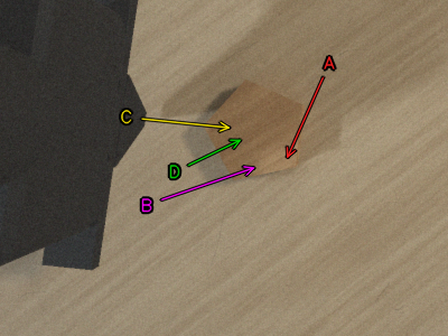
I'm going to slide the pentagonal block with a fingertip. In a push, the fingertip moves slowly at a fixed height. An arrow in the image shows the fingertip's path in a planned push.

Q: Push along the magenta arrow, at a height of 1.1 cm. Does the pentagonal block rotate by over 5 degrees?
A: Yes.
